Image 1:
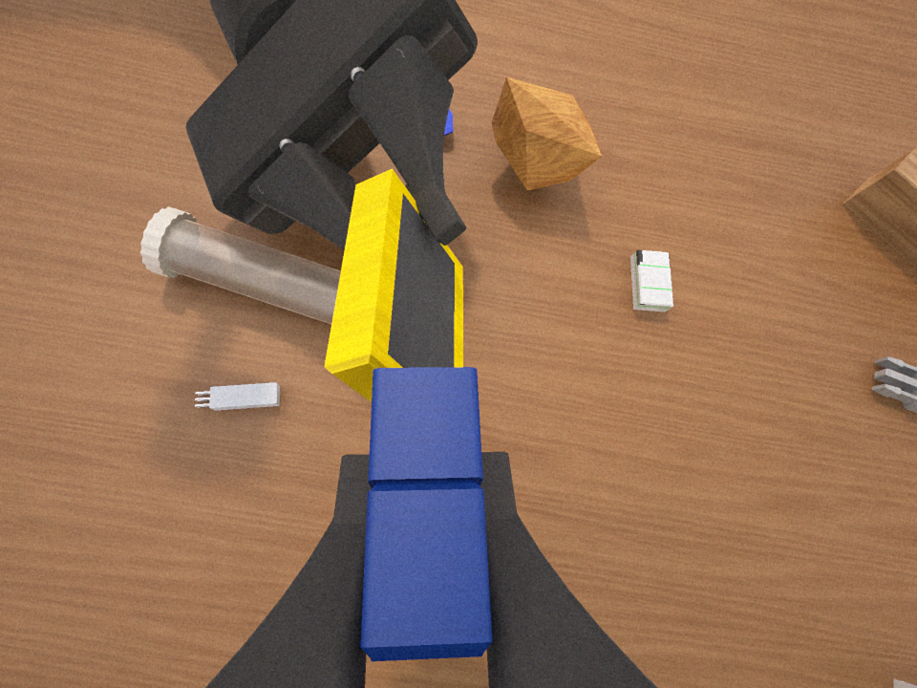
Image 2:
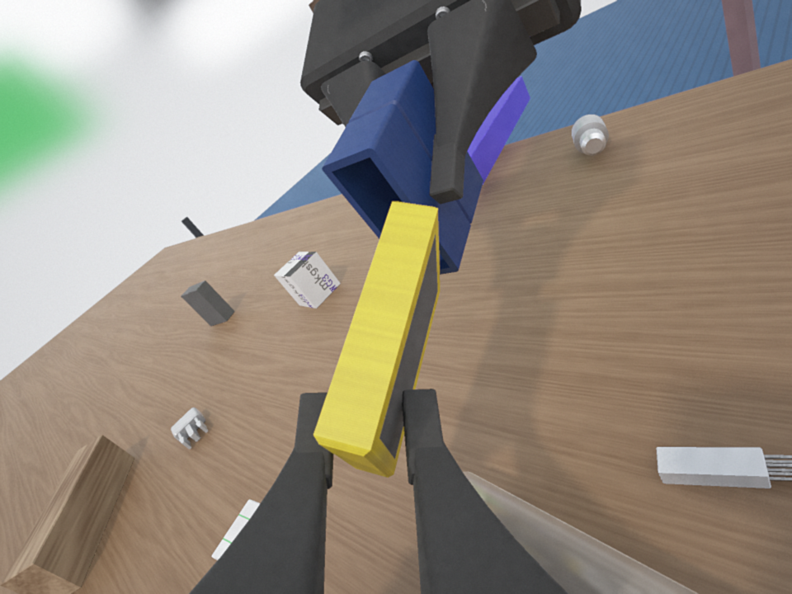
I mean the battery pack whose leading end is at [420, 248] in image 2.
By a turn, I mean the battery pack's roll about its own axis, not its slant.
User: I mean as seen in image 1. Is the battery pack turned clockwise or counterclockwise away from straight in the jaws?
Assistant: Clockwise
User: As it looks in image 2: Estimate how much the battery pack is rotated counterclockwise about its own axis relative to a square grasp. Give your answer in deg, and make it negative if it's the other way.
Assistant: 9.0
